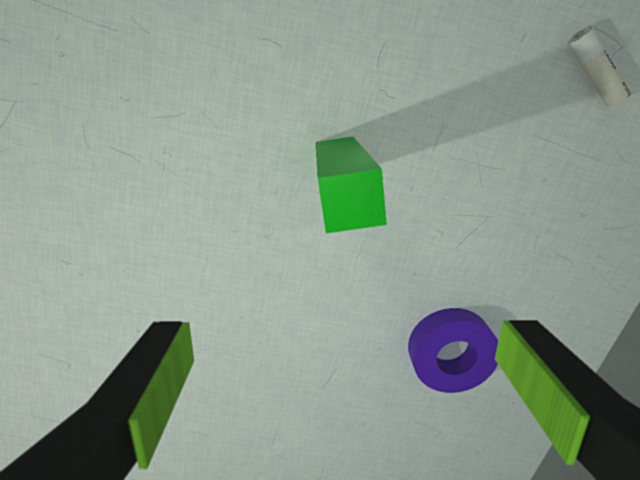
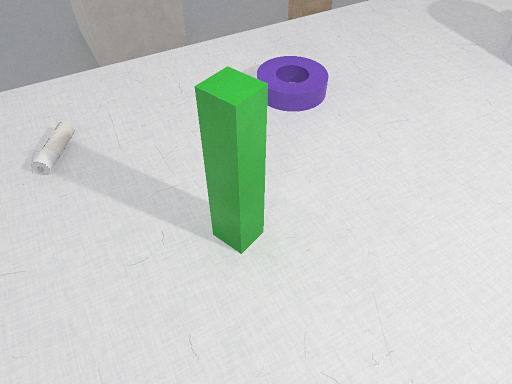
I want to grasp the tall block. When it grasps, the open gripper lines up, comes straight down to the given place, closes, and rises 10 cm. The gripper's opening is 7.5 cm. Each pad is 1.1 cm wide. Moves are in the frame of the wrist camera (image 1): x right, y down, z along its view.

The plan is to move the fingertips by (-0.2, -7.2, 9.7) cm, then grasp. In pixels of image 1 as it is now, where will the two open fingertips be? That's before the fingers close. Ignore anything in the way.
(252, 144) and (404, 144)

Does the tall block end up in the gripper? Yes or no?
No

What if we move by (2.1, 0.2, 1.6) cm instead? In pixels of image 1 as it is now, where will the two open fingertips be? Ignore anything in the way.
(285, 333) and (547, 331)
